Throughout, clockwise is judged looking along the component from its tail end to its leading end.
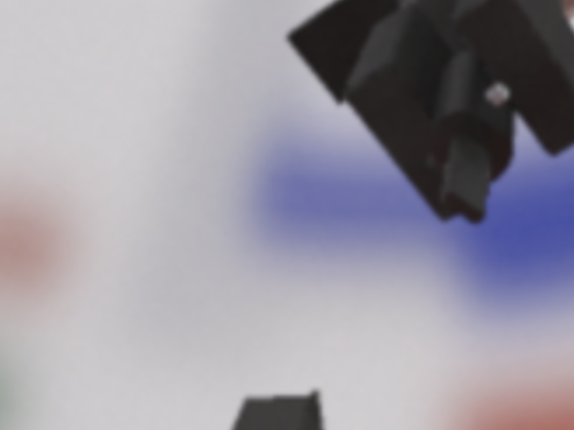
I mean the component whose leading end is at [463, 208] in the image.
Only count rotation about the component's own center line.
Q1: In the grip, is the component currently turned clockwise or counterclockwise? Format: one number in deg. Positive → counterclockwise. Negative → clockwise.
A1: -18.1

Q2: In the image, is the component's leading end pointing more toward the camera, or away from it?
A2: Toward
